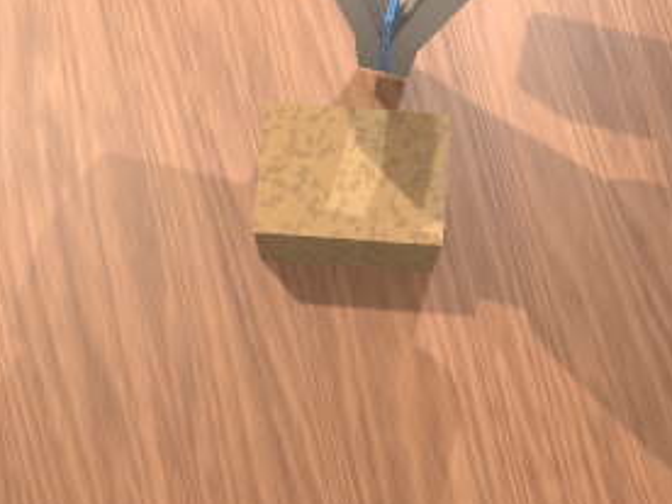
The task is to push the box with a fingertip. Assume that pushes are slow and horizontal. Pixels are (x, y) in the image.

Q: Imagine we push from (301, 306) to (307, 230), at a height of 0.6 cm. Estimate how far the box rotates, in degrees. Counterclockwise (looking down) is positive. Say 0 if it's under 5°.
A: -14
